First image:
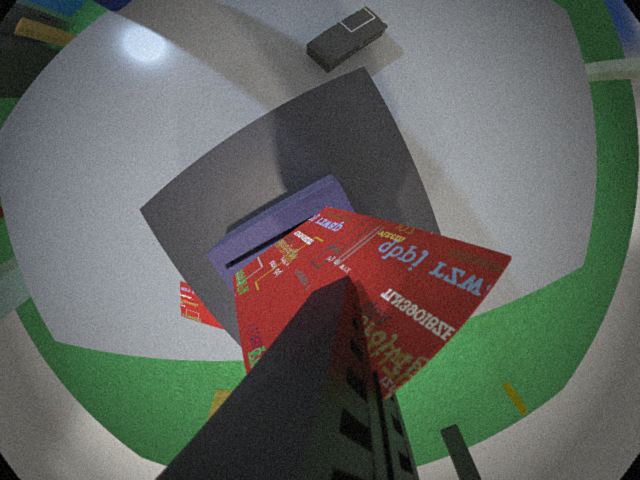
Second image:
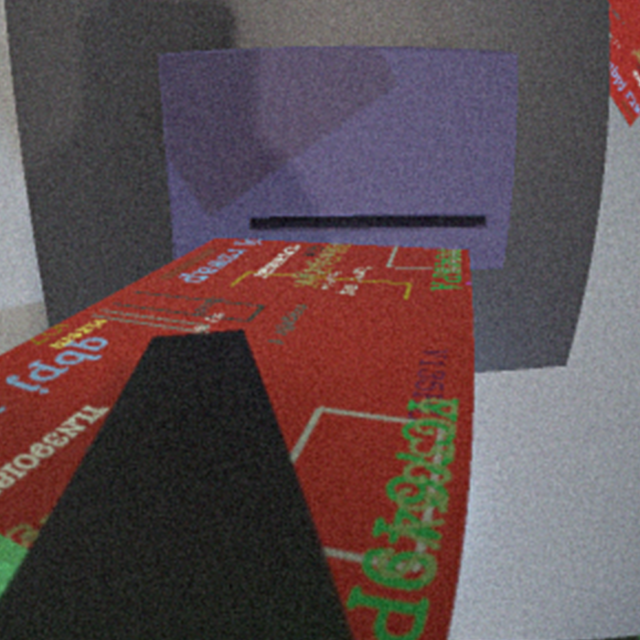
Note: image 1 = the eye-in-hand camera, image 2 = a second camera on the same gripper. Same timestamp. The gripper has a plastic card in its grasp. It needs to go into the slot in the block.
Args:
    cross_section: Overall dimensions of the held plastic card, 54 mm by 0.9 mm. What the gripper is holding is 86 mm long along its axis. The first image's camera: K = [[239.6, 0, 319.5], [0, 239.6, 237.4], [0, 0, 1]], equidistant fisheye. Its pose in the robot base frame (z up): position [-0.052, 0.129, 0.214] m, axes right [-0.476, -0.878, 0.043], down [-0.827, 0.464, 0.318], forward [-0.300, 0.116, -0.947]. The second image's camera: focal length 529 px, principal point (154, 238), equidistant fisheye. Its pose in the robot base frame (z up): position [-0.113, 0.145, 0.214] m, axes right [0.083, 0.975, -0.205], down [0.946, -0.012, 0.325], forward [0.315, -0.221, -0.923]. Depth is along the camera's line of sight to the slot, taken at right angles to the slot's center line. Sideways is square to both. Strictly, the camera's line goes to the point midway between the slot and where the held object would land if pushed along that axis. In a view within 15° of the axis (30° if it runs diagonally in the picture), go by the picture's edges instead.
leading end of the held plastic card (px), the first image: (280, 241)
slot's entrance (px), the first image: (267, 244)
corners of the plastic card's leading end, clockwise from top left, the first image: (234, 273), (324, 207), (325, 209), (235, 275)
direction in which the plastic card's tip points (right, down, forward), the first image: [-0.37, -0.21, 0.91]
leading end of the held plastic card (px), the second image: (336, 245)
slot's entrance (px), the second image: (373, 222)
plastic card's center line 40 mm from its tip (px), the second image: (270, 319)
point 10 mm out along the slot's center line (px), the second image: (381, 236)
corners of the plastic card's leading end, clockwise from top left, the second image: (221, 237), (461, 249), (461, 253), (221, 241)
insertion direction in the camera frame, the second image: [0.21, -0.33, 0.92]
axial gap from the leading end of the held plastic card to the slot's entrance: 11.9 mm
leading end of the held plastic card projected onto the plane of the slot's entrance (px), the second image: (329, 227)
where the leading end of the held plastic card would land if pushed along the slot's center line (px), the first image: (283, 233)
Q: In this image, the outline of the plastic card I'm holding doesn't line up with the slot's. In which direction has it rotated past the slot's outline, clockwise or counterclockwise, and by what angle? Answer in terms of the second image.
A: Counterclockwise, 2°.
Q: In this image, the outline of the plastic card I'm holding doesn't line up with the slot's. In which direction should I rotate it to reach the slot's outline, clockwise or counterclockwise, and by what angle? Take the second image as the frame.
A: Clockwise, 2°.
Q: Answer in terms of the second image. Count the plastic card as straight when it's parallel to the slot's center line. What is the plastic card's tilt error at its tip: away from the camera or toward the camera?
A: The tip is off by 13° away from the camera.
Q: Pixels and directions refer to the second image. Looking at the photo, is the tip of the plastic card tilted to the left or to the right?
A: To the right.
